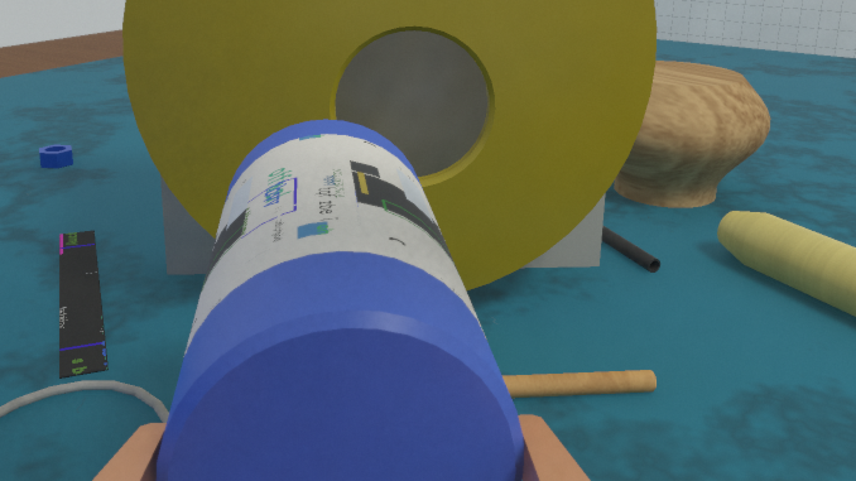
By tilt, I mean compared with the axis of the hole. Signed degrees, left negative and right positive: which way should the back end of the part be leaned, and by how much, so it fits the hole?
-3°
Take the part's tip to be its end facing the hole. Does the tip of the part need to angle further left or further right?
Further right
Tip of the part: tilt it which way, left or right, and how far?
3° to the right
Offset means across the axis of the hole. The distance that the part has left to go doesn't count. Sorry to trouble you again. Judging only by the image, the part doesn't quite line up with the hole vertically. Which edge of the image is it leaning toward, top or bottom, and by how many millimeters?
Bottom, 12.1 mm
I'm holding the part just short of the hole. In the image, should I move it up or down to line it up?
up
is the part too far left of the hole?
yes
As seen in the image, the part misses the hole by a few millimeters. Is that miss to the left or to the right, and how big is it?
To the left, 32.6 mm
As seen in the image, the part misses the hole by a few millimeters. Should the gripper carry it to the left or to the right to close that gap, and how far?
To the right, 32.6 mm
